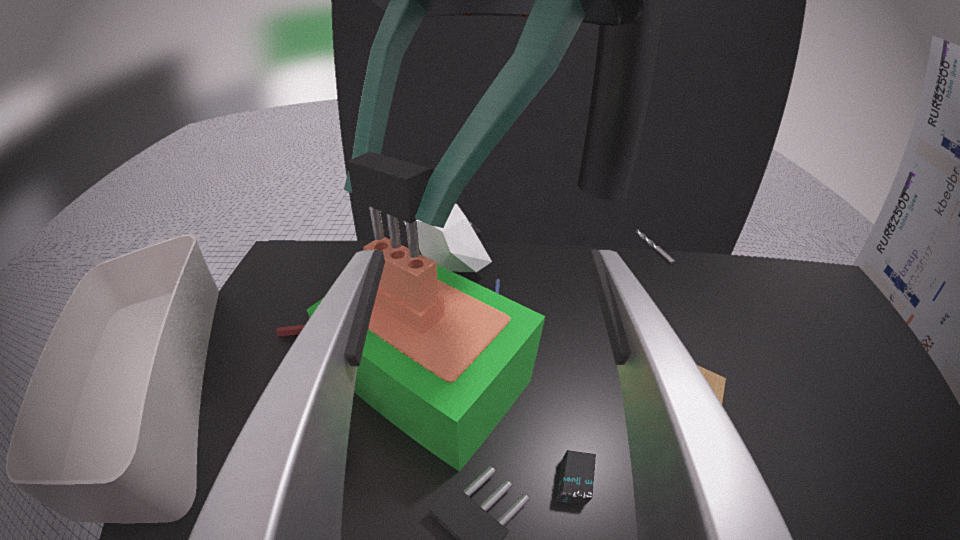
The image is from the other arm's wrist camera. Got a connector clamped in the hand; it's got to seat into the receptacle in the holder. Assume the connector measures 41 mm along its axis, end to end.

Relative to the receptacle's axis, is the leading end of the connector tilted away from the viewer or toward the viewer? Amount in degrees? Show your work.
If it were straight, the connector would be seen about 57° from end-on
It's seen about 56° from end-on
Its top leans 57 - 56 = 1° toward the viewer, so its leading end points away from the viewer
Answer: 1 degree away
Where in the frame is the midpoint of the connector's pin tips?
(396, 245)
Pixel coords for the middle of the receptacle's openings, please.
(397, 253)
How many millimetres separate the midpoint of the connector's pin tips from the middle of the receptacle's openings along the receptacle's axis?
4.6 mm
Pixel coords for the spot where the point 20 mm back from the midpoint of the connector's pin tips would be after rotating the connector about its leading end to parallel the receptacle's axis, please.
(392, 207)
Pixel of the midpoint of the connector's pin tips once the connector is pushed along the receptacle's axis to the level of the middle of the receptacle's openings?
(397, 253)
